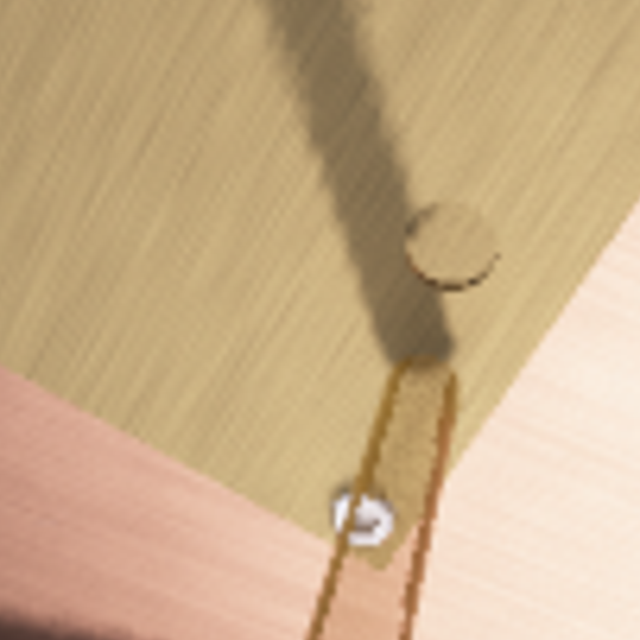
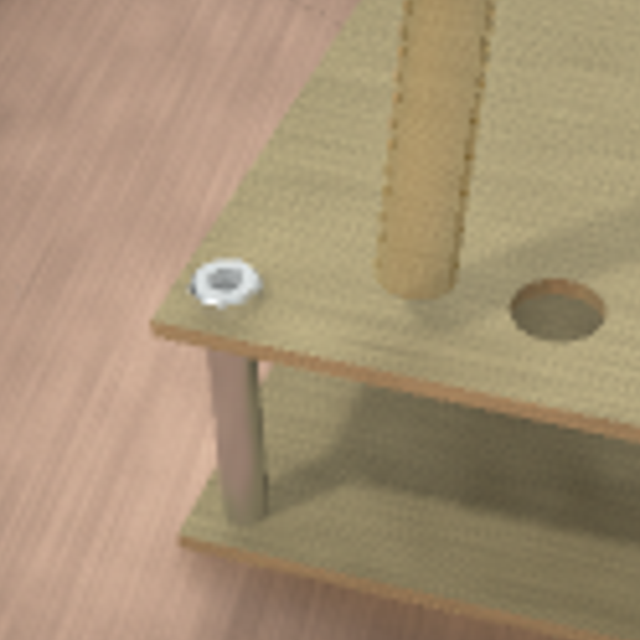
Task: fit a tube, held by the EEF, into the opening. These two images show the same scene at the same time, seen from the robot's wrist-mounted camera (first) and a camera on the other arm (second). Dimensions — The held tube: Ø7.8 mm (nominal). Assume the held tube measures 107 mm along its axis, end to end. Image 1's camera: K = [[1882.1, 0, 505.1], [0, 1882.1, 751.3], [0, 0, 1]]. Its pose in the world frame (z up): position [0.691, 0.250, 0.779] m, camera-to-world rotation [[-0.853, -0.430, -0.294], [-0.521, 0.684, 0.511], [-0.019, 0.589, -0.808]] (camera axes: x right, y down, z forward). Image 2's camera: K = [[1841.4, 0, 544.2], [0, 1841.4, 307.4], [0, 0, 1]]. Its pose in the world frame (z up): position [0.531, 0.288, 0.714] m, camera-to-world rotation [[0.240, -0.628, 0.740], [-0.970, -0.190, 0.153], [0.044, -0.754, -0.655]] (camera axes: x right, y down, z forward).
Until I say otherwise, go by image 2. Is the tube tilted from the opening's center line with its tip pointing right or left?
Left
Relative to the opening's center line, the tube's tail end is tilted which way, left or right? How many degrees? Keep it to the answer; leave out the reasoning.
Right, 6°
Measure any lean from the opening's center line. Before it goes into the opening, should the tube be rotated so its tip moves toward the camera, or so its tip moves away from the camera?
It should be rotated so its tip moves away from the camera.
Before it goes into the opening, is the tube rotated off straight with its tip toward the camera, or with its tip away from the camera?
It's rotated with its tip toward the camera.
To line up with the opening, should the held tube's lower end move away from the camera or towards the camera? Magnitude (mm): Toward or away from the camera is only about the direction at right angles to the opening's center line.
Away, 1.3 mm
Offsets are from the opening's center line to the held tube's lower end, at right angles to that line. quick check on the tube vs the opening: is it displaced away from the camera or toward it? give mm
toward the camera, 1.3 mm
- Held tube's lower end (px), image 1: (422,391)
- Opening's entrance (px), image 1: (450,246)
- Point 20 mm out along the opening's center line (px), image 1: (441,328)
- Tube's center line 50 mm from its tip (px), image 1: (369,597)
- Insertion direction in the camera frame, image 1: [0.02, -0.59, 0.81]
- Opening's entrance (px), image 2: (557,310)
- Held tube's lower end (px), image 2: (415,275)
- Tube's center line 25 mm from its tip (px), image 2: (444,43)
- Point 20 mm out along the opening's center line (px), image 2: (568,141)
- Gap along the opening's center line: 4.9 mm
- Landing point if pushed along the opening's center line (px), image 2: (415,314)
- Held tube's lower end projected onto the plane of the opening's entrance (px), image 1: (425,371)
